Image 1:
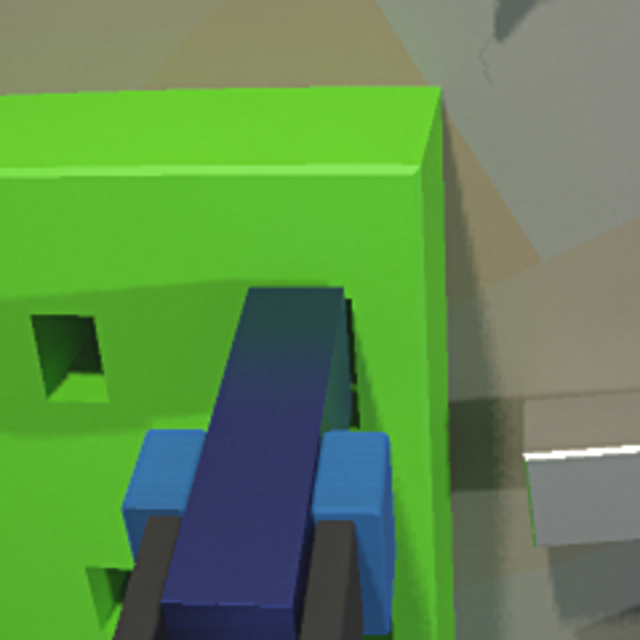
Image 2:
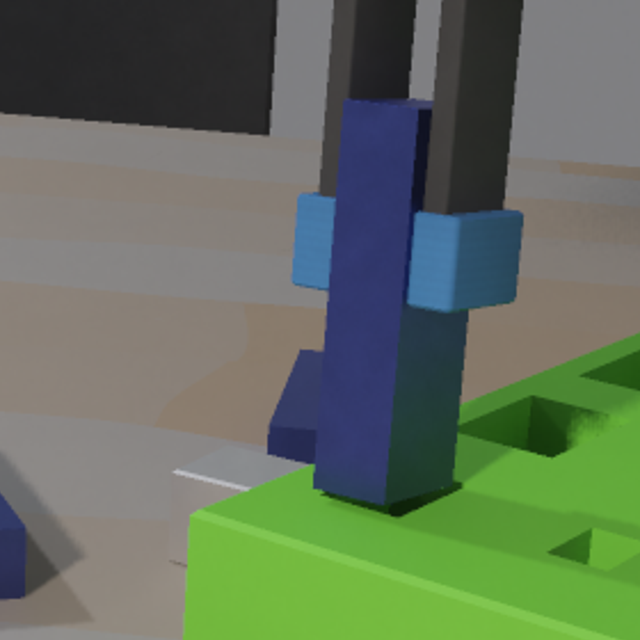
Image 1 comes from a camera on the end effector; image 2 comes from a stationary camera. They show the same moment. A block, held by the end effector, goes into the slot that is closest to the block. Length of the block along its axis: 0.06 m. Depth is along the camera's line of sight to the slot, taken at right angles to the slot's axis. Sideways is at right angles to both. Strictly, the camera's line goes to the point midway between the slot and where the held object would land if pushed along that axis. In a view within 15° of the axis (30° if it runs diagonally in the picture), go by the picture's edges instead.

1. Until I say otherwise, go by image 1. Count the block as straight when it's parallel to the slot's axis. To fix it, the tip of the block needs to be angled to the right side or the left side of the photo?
It needs to be angled to the right side.

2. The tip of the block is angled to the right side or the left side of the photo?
It is angled to the left side.

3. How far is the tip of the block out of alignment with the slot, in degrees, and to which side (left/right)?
4.5 degrees, left

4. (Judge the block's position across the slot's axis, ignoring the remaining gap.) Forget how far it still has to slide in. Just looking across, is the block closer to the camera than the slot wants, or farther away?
closer

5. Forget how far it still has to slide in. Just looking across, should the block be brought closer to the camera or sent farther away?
farther away

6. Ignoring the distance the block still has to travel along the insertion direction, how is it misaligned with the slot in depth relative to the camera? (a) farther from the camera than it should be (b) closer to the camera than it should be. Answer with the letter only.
b

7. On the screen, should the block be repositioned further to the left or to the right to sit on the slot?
It should be repositioned further to the right.

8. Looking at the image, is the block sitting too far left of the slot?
Yes

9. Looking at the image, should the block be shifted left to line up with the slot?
No

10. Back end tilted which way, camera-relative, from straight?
Away from the camera.

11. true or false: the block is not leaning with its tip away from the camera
true

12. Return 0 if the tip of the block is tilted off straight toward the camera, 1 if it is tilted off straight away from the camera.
0
